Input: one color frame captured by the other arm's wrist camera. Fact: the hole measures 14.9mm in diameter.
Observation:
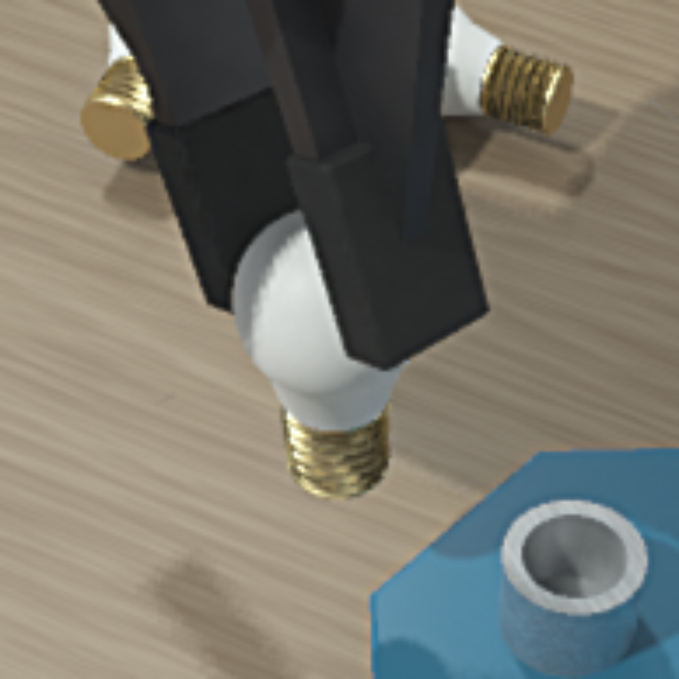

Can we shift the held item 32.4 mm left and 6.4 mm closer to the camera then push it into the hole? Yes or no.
No. That move goes the wrong way. Move the held item 32.4 mm right and 6.4 mm closer to the camera. Then guide it straight in.
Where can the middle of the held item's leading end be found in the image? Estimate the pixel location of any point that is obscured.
[338, 462]
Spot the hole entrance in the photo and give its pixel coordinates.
[574, 555]
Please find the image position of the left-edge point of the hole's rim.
[521, 554]
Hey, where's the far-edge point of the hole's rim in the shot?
[573, 514]
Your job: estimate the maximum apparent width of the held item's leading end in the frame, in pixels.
101 px
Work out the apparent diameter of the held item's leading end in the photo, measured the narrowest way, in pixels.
75 px
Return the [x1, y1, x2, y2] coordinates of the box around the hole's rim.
[521, 514, 627, 598]
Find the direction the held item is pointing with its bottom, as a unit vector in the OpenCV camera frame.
[-0.08, 0.61, 0.79]
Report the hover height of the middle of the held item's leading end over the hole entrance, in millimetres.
10.7 mm
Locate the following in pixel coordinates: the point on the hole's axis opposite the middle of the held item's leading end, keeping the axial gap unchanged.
[580, 505]
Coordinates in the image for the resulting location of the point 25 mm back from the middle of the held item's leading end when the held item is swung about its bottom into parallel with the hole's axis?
[329, 325]
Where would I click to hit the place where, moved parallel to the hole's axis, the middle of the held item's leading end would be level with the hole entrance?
[341, 514]
